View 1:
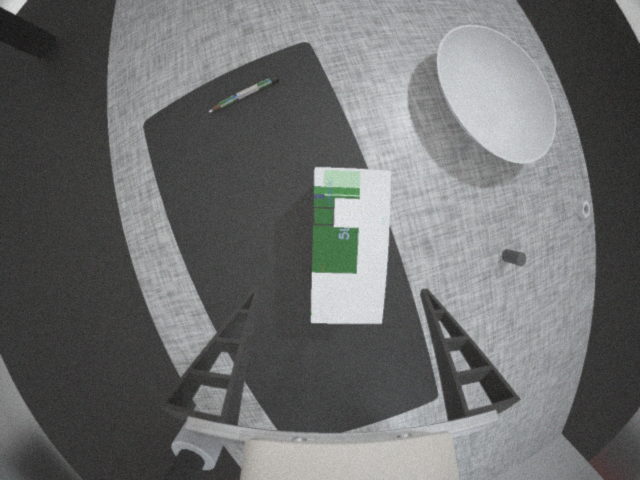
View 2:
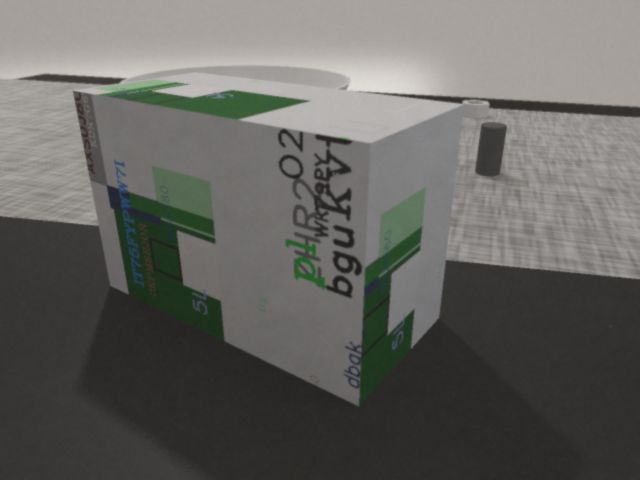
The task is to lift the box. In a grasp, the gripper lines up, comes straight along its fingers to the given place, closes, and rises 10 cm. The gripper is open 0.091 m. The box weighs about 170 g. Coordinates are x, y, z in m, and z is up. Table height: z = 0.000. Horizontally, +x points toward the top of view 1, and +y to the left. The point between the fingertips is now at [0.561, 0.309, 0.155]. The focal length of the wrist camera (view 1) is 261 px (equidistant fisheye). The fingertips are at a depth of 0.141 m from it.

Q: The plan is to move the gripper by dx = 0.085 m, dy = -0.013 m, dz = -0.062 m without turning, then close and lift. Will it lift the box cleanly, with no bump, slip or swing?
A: No.
